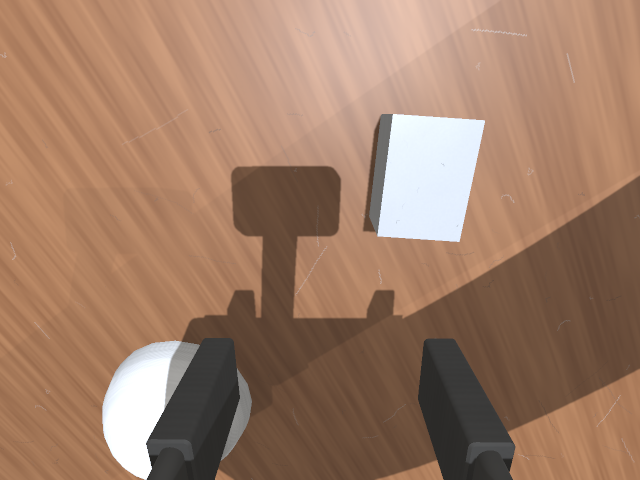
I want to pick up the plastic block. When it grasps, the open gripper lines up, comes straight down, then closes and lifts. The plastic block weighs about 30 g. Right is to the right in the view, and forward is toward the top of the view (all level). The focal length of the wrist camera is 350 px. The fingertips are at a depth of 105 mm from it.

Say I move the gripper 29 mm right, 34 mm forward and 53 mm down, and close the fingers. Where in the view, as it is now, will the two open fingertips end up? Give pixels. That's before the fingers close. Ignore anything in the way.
(332, 213) and (467, 212)

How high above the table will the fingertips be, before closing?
8 mm

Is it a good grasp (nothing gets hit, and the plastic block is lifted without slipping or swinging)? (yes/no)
yes
